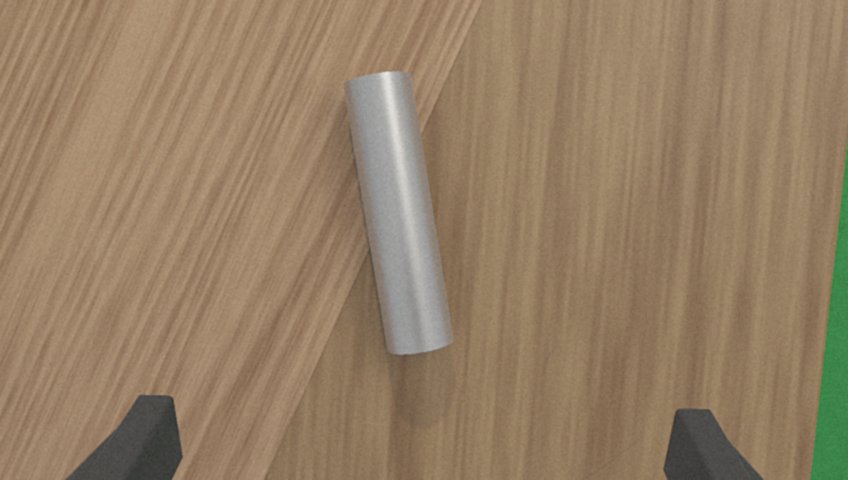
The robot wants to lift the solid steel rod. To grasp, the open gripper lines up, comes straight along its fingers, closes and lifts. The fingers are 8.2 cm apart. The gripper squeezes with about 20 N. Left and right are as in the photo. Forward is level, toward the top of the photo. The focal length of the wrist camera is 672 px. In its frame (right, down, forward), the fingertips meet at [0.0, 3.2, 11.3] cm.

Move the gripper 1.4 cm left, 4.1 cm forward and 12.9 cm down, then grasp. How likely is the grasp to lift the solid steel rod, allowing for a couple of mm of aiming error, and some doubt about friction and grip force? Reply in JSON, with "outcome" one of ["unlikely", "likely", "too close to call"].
{"outcome": "unlikely"}
